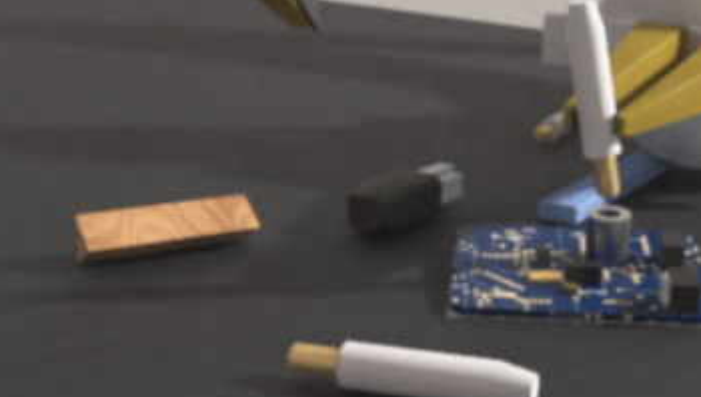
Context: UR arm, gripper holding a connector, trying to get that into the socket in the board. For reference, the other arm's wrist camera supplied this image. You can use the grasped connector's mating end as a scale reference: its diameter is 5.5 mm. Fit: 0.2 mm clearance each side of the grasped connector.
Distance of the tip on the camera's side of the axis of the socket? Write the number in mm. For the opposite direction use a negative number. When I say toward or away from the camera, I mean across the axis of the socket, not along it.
-0.2

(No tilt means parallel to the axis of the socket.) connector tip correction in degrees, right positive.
-11

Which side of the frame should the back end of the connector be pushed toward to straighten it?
Right

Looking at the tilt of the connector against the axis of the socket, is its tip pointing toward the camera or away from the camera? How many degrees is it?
3° away

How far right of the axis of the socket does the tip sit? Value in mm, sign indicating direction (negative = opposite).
-0.5
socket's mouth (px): (609, 213)
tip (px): (608, 195)
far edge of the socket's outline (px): (609, 209)
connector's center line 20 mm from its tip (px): (596, 116)
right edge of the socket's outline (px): (621, 214)
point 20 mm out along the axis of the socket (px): (614, 134)
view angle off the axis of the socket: 70°
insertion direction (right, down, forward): [-0.02, 0.94, 0.35]
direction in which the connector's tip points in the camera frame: [0.18, 0.92, 0.36]
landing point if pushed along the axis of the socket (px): (606, 212)
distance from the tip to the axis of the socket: 0.6 mm
